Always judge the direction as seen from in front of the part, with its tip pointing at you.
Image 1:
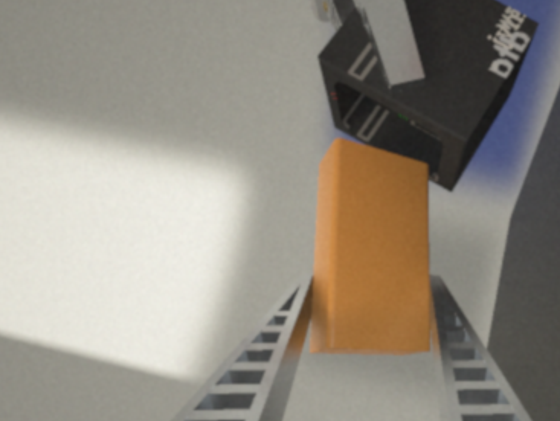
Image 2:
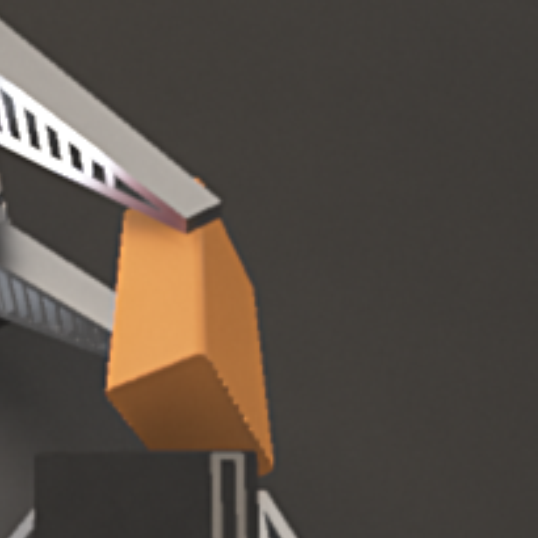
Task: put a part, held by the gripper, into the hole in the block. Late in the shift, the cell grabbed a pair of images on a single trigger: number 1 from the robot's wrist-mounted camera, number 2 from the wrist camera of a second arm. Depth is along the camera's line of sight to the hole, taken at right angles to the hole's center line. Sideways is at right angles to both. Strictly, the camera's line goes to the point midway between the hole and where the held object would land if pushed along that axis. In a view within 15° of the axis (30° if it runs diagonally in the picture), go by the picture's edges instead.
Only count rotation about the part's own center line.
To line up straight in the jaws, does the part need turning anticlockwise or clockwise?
Clockwise

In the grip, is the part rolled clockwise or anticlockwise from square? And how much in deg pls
Anticlockwise, 26 deg
